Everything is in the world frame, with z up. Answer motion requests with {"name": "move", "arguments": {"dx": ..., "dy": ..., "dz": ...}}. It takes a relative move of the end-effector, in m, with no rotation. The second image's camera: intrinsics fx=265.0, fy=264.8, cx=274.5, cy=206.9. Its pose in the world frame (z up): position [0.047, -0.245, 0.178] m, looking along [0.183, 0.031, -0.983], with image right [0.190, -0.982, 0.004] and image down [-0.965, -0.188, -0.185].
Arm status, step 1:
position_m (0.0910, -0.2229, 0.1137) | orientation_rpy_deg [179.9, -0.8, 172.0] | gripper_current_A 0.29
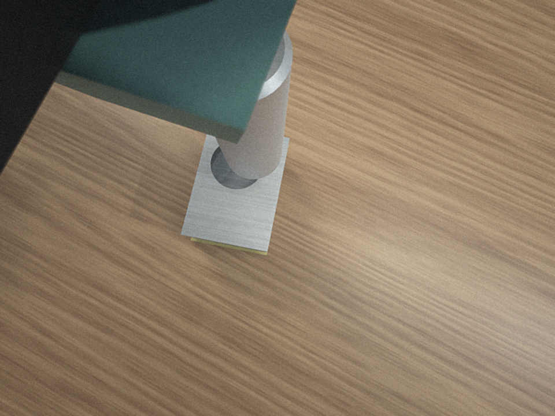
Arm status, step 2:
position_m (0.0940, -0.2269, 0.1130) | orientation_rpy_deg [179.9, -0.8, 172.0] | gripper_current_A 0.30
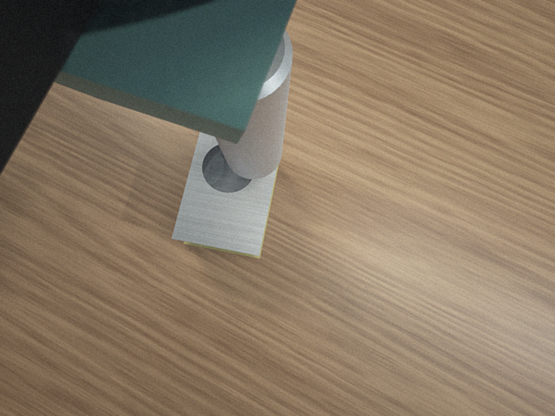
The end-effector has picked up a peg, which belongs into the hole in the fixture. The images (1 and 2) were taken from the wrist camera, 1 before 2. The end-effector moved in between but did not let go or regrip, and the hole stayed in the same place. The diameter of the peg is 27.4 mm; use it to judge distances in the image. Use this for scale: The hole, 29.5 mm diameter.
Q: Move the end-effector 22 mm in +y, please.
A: {"name": "move", "arguments": {"dx": 0.0000, "dy": 0.0220, "dz": 0.0000}}

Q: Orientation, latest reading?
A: [179.9, -0.8, 172.0]

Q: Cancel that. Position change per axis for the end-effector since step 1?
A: (0.0030, -0.0040, -0.0007)

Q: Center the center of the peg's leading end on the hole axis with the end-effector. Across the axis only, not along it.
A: {"name": "move", "arguments": {"dx": -0.0035, "dy": 0.0135, "dz": 0.0011}}
